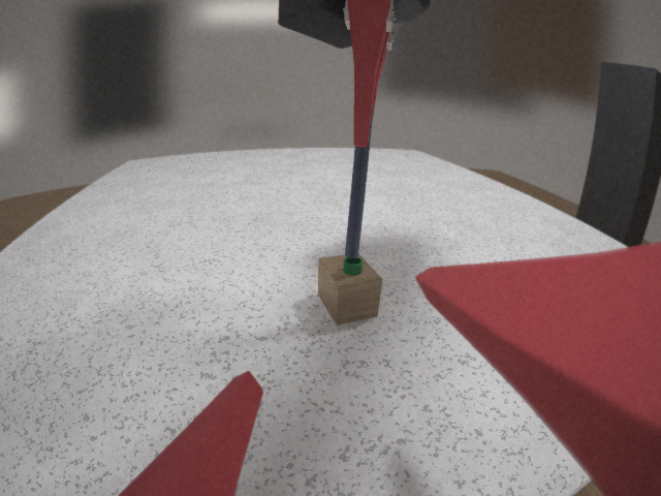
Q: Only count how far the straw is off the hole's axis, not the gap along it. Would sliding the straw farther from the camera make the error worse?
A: No
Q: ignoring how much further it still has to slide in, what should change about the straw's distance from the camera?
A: make it farther
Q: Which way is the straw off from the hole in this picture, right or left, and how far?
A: Left, 1.6 mm
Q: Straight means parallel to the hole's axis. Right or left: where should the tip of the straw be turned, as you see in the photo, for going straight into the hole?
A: right
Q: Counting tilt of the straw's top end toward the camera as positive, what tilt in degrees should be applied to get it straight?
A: 8°
